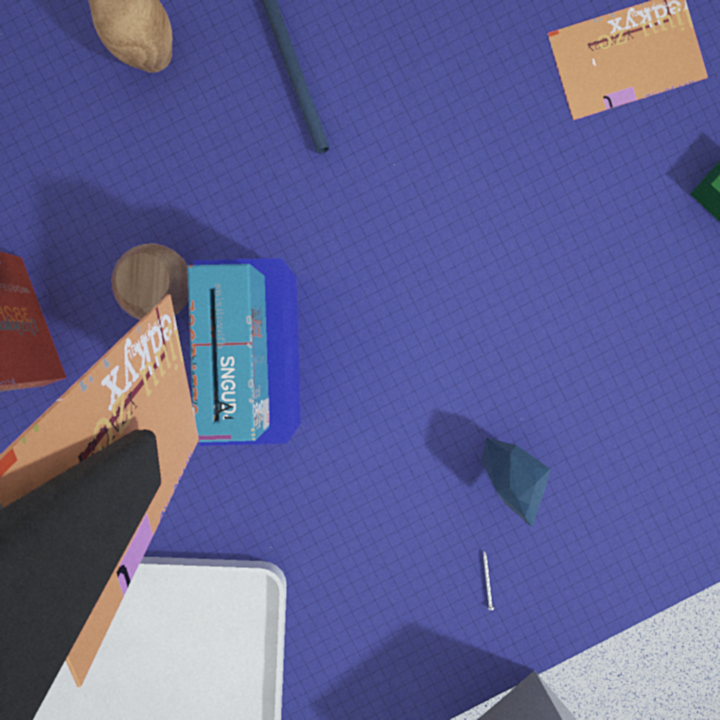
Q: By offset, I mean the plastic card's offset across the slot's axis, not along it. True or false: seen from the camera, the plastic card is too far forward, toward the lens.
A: True

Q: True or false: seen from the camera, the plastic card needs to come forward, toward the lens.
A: False

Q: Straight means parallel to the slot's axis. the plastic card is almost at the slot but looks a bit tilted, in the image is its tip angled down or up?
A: its tip is angled up.

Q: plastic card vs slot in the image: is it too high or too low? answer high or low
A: low

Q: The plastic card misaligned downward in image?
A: Yes
